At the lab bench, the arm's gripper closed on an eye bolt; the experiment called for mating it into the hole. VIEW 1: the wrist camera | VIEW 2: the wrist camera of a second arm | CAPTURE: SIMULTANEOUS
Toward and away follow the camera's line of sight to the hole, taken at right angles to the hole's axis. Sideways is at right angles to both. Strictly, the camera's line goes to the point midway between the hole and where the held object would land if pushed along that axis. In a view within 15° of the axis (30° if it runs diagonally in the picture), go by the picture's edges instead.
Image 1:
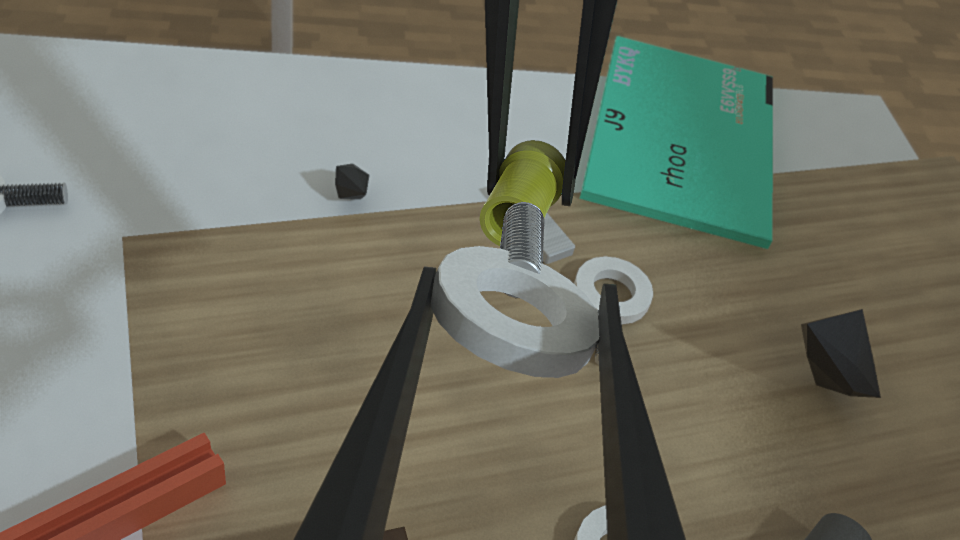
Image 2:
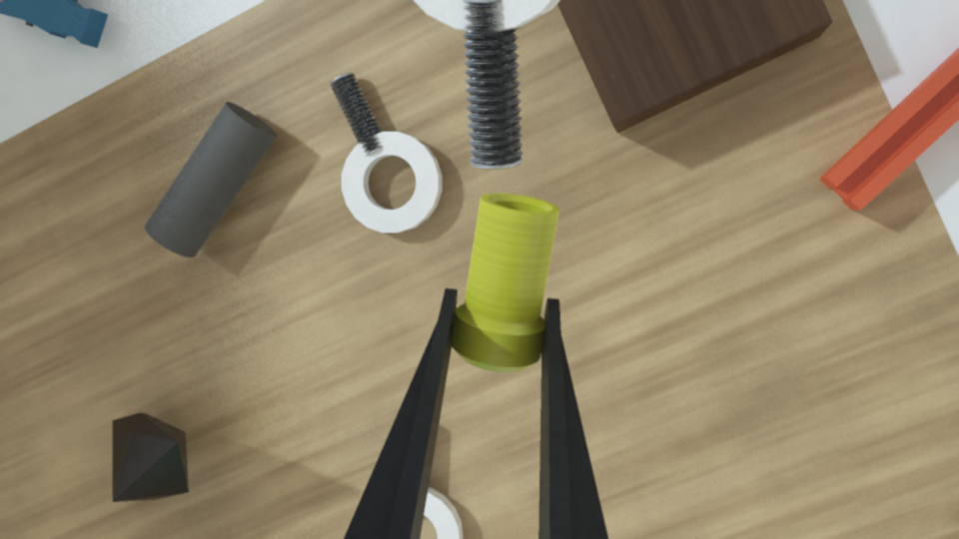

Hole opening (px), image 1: (508, 222)
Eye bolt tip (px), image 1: (524, 219)
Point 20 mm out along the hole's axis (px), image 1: (487, 263)
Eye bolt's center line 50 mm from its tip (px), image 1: (514, 330)
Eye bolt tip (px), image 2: (496, 163)
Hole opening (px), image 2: (520, 203)
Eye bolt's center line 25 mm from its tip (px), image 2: (489, 24)
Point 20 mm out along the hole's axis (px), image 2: (537, 99)
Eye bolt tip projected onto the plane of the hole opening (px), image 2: (489, 205)
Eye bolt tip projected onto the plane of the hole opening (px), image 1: (531, 204)
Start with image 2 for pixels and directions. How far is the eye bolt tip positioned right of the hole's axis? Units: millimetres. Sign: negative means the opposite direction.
-5.6
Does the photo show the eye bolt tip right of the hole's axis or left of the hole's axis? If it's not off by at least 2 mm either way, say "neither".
Left
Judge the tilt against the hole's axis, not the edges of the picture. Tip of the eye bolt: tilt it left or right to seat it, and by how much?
Left by 11°
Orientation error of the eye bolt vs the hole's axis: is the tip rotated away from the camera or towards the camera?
Away
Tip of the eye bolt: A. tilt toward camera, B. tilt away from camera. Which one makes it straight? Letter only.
A
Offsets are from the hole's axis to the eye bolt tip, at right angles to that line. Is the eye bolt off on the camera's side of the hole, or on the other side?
the camera's side
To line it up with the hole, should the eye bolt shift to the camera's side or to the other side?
the other side
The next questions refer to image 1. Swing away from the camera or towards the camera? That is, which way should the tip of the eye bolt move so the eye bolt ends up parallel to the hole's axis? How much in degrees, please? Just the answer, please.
Towards, 9°
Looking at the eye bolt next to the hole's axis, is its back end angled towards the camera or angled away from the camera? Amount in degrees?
Towards, 9°
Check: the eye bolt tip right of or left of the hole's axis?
Right
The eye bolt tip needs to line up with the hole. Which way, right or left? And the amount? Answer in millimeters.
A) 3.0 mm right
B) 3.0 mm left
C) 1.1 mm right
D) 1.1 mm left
B
